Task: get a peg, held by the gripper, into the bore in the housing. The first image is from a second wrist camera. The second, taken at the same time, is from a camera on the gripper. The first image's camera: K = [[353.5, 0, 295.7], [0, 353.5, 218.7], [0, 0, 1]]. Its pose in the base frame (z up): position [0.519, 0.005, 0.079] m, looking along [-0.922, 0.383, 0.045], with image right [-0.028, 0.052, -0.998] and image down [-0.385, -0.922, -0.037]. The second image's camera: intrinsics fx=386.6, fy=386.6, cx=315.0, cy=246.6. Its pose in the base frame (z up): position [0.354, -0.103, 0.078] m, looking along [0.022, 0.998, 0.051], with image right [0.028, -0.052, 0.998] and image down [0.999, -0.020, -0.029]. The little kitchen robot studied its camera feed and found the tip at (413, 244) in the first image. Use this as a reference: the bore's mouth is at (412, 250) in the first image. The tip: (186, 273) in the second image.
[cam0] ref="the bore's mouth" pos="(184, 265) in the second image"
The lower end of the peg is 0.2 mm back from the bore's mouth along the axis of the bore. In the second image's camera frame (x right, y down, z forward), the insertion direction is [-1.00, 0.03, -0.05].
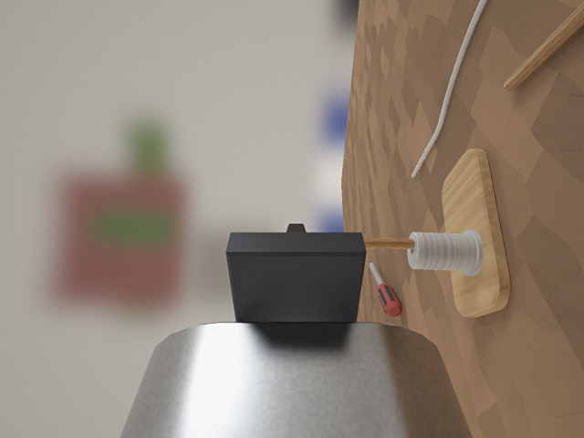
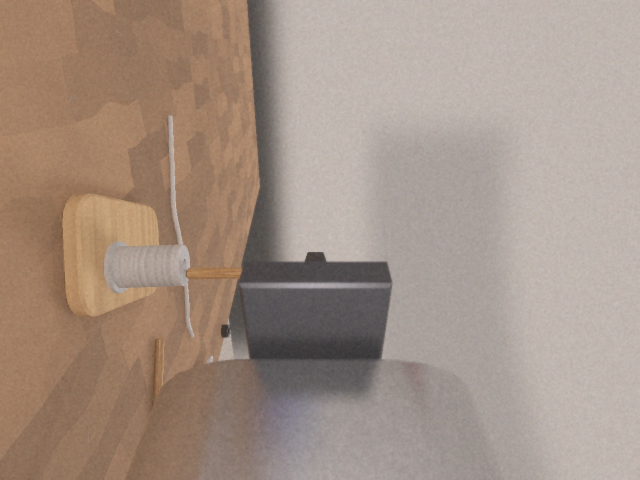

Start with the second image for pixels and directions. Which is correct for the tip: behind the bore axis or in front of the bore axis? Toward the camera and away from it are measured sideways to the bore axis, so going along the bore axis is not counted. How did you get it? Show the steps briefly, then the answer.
The second image: tip at (186, 273), bore at (184, 265)
The first image: tip at (413, 244), bore at (412, 250)
Let g be the gap along the axis, d the offset away from the second image's camera, and s the offset downward in the second image
s ≈ 3.5 mm
In the second image it looks 0.8 mm out along the axis: 0.96 g + 0.27 d = 0.8
In the first image it looks -2.9 mm across the axis (down is positive): -0.97 d - 0.25 s = -2.9
Solving: g = 0.2 mm, d = 2.1 mm
Answer: behind
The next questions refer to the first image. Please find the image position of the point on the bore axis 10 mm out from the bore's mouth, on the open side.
(390, 249)
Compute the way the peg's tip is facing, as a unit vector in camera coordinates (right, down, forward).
[1.00, 0.02, -0.02]
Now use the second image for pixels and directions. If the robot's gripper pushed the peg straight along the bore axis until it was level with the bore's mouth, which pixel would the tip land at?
(186, 273)
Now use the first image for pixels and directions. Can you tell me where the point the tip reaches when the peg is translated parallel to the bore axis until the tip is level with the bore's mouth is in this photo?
(414, 244)
